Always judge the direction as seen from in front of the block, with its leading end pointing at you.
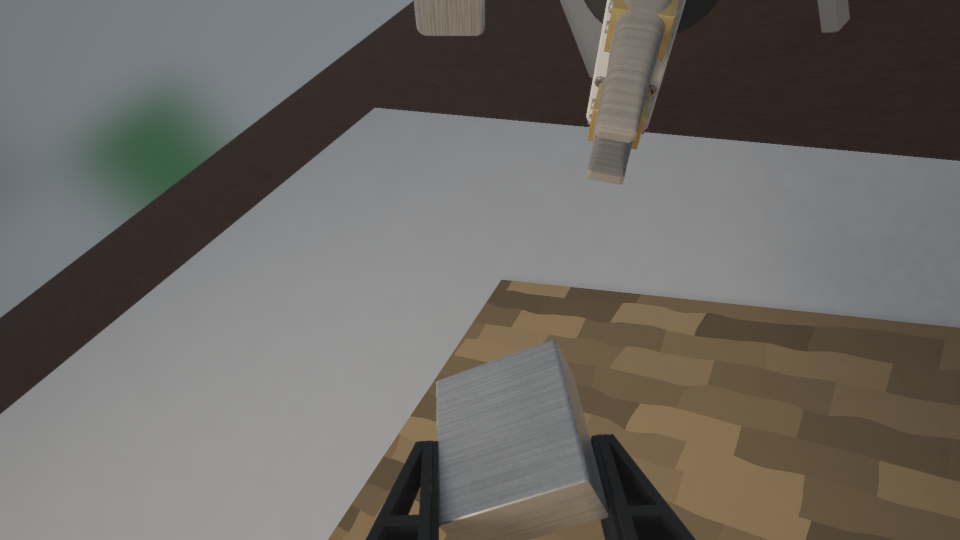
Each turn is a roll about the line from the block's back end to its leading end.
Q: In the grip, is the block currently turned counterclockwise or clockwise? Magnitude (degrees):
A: Clockwise, 24 degrees
